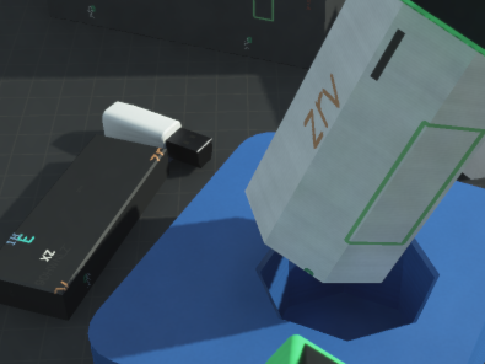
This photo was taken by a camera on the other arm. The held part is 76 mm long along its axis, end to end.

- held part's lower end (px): [325, 219]
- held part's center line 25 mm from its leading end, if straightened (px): [328, 129]
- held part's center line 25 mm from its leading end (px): [374, 141]
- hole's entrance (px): [347, 272]
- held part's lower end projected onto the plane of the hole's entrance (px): [324, 263]

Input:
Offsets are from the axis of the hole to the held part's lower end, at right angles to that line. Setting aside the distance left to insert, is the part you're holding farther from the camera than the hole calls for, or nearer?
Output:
Farther

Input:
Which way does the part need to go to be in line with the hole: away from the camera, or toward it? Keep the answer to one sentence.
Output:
It needs to go toward the camera.
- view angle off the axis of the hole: 46 degrees

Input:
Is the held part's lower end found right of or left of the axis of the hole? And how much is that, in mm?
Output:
6 mm left

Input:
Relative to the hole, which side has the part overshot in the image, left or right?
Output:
Left

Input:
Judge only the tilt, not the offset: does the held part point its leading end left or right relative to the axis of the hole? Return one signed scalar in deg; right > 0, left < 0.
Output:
-23
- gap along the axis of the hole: 14 mm

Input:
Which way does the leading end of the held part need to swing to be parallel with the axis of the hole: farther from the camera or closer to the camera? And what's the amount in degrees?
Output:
2 degrees closer

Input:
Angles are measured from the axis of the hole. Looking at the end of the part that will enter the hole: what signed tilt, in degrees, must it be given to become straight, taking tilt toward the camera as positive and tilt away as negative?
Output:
2°
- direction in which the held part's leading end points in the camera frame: [-0.42, 0.66, 0.62]
